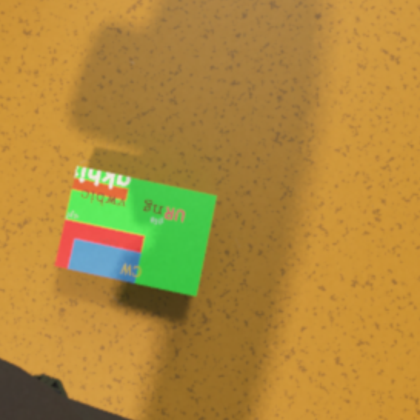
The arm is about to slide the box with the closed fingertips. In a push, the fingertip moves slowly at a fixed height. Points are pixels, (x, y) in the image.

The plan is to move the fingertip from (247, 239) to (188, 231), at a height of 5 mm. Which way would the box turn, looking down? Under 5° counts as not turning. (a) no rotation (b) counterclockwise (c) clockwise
a
